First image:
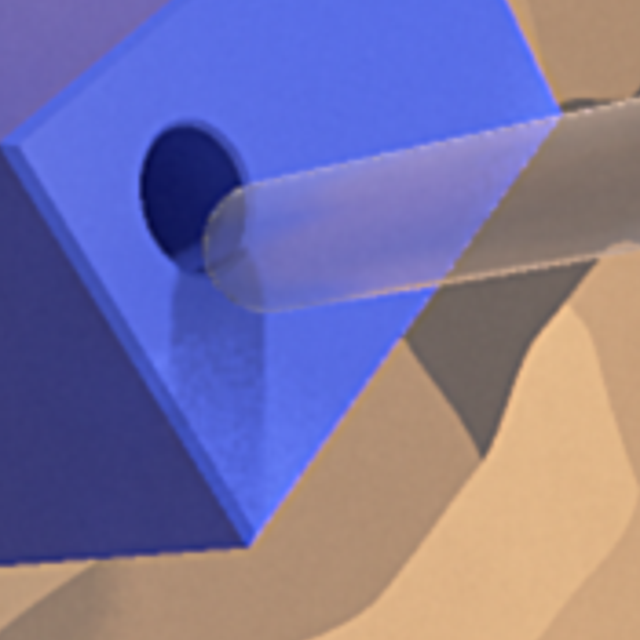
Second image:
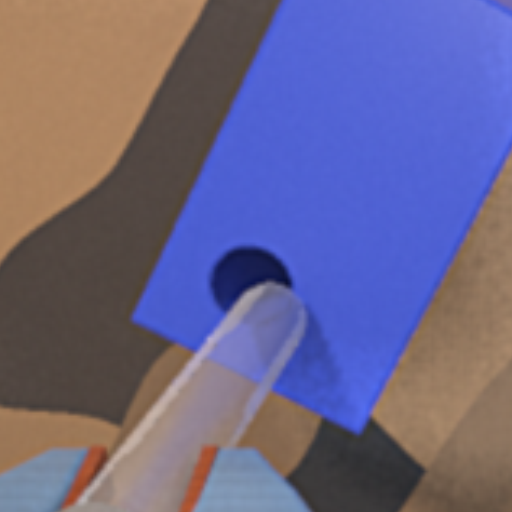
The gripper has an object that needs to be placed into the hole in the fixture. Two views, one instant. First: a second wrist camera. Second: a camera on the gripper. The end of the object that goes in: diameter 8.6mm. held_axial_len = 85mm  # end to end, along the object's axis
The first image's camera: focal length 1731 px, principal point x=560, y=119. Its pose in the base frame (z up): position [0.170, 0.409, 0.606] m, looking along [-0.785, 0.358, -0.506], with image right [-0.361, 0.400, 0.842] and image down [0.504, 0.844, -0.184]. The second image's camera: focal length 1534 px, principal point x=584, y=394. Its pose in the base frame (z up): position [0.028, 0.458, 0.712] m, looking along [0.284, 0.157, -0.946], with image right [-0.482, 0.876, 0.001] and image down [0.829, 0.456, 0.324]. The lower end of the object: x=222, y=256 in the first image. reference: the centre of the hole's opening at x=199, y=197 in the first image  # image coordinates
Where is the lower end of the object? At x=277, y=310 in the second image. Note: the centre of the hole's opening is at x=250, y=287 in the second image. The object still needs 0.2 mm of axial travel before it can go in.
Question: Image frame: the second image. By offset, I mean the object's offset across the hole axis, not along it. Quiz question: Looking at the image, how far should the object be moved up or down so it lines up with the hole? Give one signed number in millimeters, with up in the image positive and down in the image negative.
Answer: +2.9 mm

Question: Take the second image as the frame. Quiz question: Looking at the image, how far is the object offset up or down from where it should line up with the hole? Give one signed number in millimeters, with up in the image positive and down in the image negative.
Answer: -2.9 mm

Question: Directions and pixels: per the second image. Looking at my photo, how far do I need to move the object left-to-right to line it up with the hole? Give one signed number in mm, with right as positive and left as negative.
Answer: -3.1 mm

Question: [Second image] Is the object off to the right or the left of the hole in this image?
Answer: The right

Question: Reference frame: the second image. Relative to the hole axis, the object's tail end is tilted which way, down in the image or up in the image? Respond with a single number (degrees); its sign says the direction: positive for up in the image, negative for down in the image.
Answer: 0.1

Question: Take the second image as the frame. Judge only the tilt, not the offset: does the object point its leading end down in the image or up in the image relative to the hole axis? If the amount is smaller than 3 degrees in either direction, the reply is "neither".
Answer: neither
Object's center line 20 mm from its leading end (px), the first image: x=466, y=208
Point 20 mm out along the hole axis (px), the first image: x=442, y=144
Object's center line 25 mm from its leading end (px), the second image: x=233, y=371
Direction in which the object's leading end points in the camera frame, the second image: [0.00, -0.32, 0.95]
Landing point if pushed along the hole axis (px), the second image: x=277, y=309
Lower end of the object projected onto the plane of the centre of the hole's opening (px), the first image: x=220, y=256
